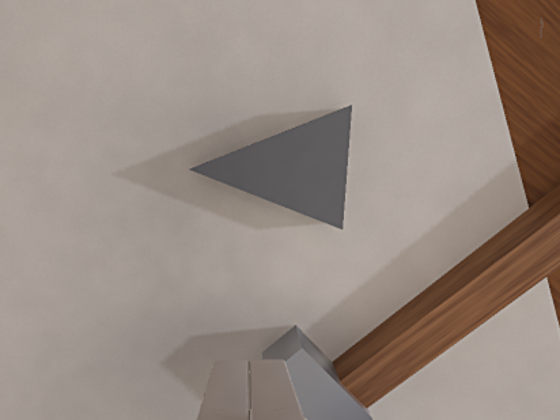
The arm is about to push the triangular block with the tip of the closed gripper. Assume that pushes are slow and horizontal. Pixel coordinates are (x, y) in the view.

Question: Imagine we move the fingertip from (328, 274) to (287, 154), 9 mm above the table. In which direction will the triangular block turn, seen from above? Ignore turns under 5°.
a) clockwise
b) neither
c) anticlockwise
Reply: c
